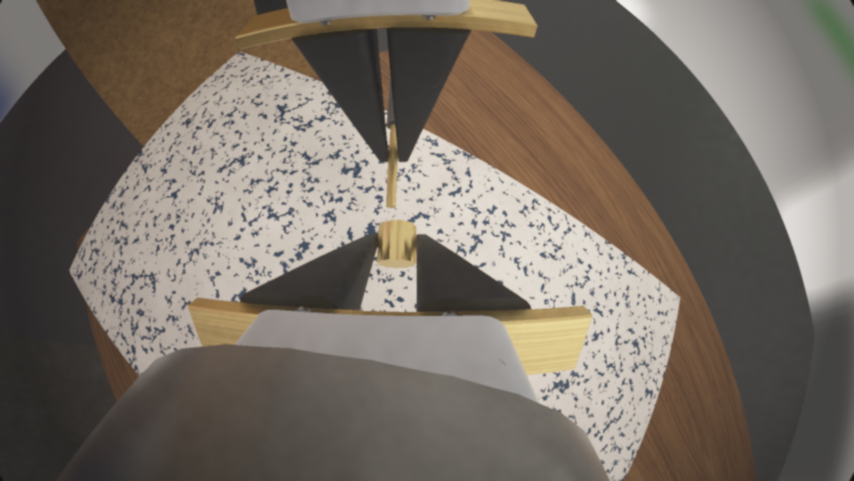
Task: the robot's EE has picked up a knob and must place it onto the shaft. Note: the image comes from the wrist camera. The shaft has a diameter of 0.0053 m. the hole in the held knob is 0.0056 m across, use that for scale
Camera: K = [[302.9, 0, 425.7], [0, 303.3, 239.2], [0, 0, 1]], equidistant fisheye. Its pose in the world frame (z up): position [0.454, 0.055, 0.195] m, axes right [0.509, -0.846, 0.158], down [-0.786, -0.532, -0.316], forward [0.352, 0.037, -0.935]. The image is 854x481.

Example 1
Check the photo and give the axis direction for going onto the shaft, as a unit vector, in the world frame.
[0.84, 0.52, 0.13]

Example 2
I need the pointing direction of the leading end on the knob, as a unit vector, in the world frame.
[0.86, 0.51, 0.00]

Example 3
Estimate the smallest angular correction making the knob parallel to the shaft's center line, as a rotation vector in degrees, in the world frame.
[4, -6, 1]

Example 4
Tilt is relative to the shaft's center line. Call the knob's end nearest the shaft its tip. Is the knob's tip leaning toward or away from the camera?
It's leaning away from the camera.

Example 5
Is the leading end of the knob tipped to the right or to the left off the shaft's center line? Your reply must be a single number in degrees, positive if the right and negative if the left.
1

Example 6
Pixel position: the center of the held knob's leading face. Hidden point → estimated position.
(397, 226)

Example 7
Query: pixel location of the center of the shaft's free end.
(390, 206)

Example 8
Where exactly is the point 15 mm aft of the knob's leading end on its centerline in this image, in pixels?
(396, 255)

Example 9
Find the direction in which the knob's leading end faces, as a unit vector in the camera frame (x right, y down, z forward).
[0.00, -0.95, 0.32]

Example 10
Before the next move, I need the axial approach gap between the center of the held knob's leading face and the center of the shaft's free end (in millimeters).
11 mm

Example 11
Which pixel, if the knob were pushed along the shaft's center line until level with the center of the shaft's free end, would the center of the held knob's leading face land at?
(398, 206)

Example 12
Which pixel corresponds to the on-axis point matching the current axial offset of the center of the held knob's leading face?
(390, 226)

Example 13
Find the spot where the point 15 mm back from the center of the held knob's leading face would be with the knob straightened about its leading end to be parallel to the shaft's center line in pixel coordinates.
(396, 255)
